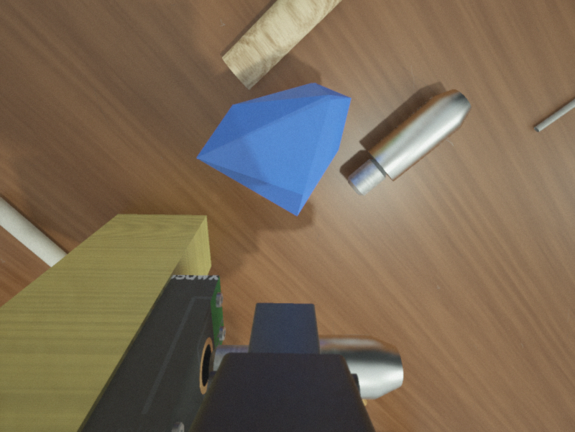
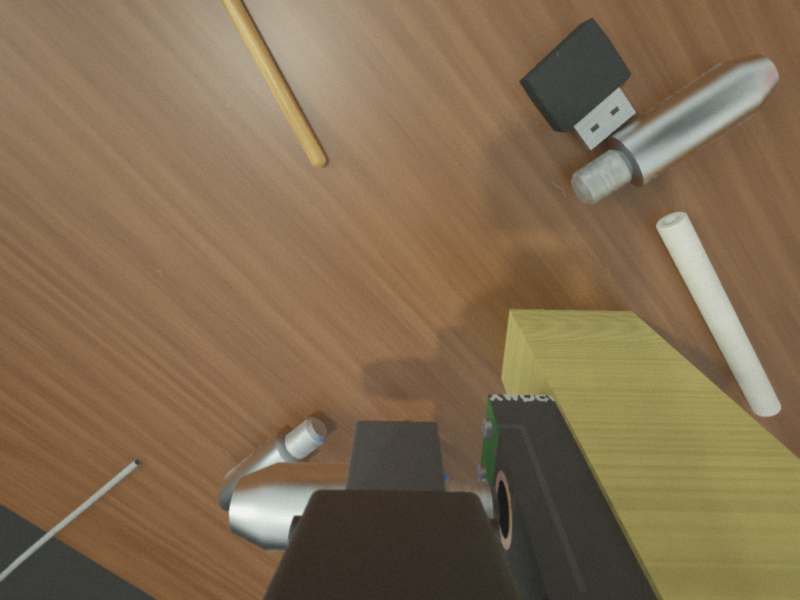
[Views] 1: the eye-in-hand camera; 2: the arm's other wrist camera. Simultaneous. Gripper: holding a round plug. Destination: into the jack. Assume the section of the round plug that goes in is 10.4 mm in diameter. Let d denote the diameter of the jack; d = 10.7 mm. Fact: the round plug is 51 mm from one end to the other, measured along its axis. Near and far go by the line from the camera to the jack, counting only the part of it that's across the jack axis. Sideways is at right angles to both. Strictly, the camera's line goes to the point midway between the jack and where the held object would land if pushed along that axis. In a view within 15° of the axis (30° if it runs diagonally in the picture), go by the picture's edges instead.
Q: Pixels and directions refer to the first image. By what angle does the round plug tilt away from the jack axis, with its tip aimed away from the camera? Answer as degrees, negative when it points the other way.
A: 0.0

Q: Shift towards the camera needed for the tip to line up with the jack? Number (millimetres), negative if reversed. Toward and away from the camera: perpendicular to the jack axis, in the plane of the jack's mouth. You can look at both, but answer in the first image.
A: -0.1
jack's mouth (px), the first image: (206, 364)
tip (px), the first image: (211, 364)
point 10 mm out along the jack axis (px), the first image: (242, 365)
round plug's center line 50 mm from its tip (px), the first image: (391, 365)
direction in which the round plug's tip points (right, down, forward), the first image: [-1.00, -0.01, -0.01]
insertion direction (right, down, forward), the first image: [-1.00, -0.01, 0.00]
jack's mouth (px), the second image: (503, 508)
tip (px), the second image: (495, 508)
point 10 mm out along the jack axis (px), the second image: (453, 507)
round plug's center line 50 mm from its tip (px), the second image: (246, 504)
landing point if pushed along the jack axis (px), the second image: (503, 509)
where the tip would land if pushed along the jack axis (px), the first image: (206, 364)
